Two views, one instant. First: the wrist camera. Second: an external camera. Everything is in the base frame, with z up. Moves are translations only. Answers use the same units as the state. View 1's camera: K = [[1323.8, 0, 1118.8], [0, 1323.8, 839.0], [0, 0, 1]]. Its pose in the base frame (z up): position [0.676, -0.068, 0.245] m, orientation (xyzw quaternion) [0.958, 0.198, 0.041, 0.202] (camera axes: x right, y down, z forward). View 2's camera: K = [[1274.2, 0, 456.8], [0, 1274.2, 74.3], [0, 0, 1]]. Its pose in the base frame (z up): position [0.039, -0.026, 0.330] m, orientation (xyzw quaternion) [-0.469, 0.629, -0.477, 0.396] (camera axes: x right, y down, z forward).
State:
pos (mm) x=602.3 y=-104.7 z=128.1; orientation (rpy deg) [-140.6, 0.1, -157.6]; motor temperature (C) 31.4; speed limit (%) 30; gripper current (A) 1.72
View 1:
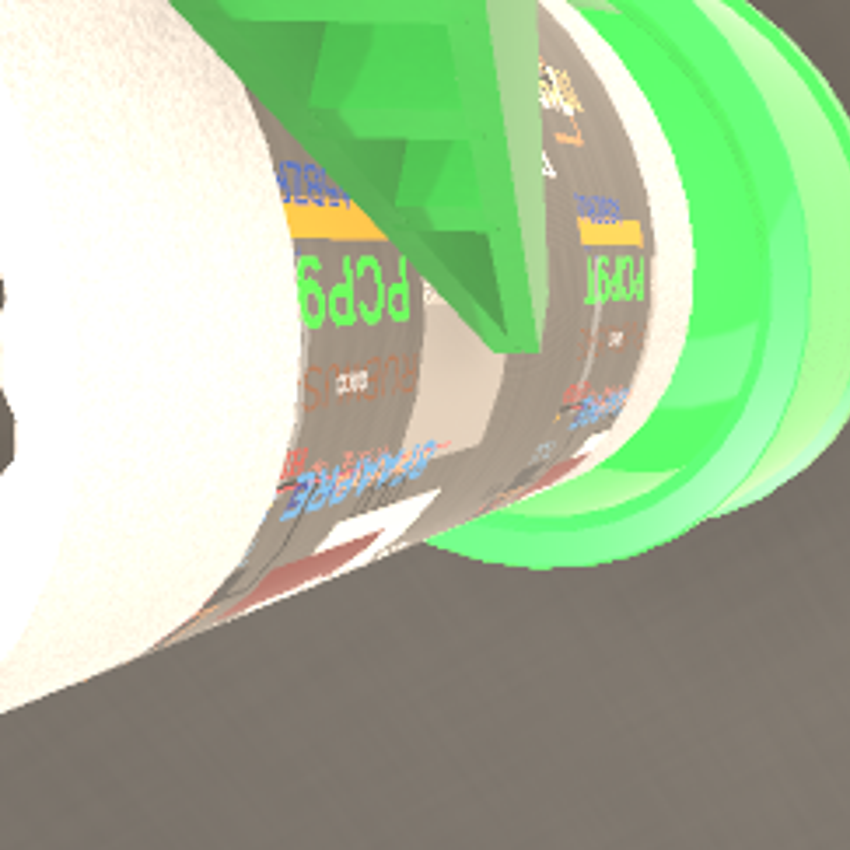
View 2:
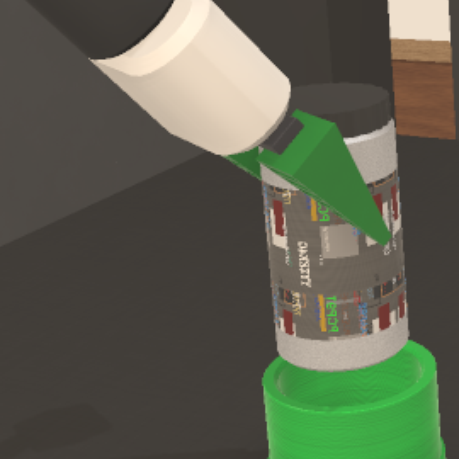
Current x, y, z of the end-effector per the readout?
x=602.3 y=-104.7 z=128.1
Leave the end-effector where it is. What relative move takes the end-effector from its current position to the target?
x=0.0 y=0.0 z=0.0
